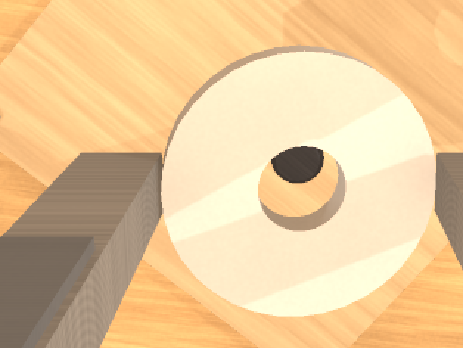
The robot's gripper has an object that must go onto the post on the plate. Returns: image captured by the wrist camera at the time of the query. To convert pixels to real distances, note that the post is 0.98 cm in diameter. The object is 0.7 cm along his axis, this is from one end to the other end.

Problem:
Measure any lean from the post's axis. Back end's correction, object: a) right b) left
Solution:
b
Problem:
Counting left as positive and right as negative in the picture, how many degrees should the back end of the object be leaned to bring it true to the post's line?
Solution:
7°
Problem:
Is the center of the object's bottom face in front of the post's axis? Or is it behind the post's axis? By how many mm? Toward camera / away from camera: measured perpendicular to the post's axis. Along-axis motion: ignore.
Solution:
1.3 mm behind
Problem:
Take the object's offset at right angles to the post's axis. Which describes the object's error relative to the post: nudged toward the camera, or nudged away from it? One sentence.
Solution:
It's nudged away from the camera.
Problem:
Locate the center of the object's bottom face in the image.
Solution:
(296, 176)
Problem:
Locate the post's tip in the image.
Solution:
(297, 159)
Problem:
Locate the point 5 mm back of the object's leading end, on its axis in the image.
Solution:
(300, 185)
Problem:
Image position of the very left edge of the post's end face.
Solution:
(275, 162)
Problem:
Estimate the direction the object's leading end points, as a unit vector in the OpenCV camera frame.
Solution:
[-0.15, -0.23, 0.96]
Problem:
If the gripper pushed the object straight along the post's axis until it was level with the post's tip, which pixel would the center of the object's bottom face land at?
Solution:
(295, 166)
